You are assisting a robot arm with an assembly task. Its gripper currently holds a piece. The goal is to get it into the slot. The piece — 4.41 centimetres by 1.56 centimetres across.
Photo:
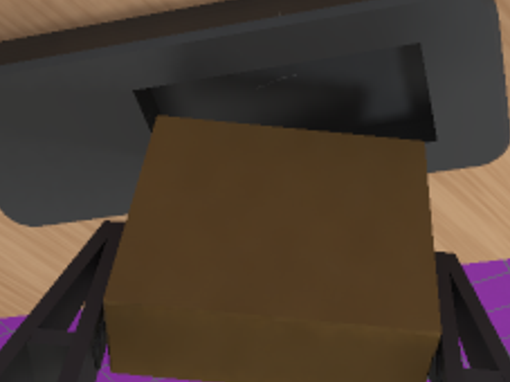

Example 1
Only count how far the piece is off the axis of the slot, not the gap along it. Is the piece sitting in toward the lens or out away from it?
out
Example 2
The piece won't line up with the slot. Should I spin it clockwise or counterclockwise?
Spin it 18° counterclockwise.
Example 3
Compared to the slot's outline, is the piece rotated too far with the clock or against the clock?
with
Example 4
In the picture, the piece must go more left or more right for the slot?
More left
